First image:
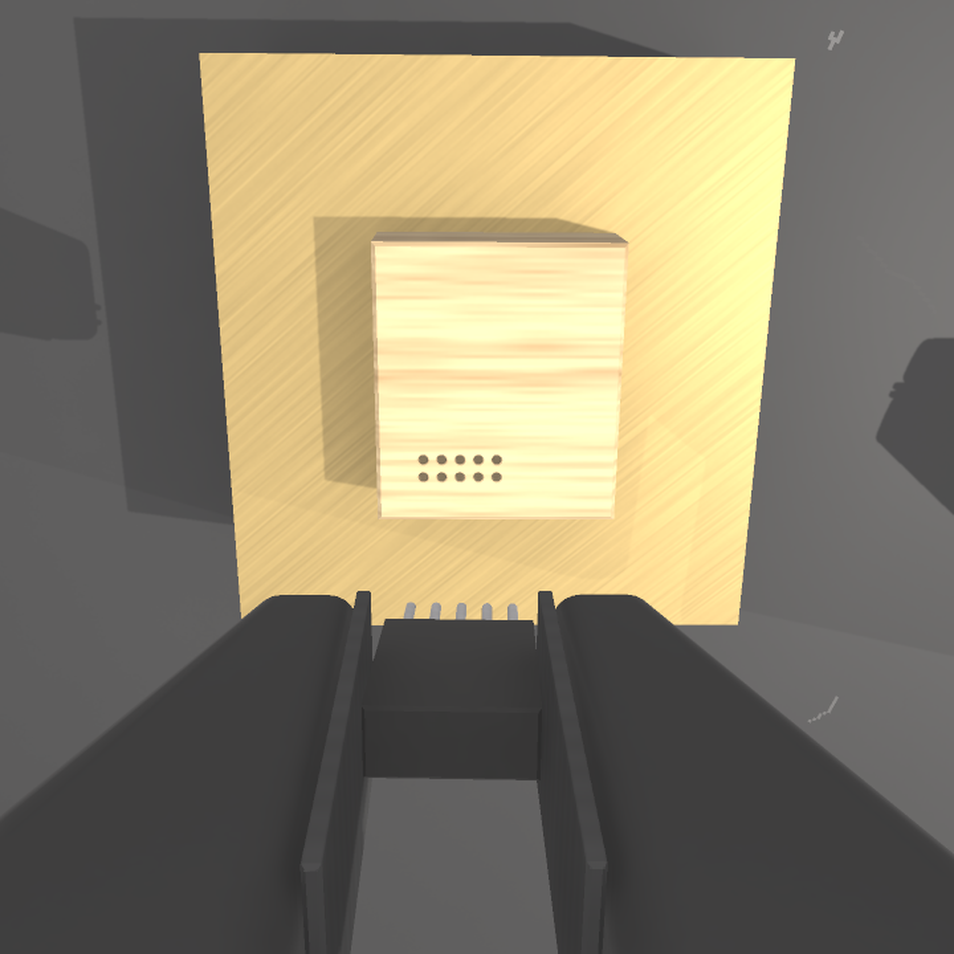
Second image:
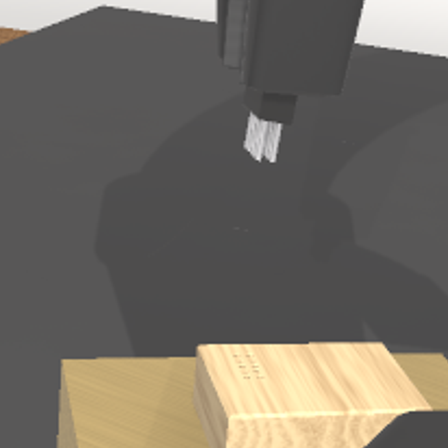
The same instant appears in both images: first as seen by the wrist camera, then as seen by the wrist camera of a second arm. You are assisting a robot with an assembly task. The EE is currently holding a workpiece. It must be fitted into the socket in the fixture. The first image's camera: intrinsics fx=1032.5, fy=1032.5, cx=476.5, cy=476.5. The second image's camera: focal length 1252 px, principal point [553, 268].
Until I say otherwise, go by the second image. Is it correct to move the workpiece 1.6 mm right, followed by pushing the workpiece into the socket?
Not yet. Tilt the workpiece's rear end 5° left and 3° to the near side, pivoting on its tip. Then make that move, and slide it straight in.
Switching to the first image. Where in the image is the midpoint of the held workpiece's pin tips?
[461, 619]
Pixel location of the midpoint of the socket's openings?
[459, 468]
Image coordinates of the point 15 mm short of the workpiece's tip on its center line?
[456, 683]
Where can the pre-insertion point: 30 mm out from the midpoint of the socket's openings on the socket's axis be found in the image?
[460, 555]
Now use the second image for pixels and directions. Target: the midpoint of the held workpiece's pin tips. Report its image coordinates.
[259, 154]
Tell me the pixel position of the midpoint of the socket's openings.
[248, 366]
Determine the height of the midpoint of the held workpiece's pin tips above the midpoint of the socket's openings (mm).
42.2 mm
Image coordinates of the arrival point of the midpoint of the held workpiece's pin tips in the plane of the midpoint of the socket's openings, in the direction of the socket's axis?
[239, 366]
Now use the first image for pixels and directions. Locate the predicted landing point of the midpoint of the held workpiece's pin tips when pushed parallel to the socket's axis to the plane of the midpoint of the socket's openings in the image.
[459, 480]
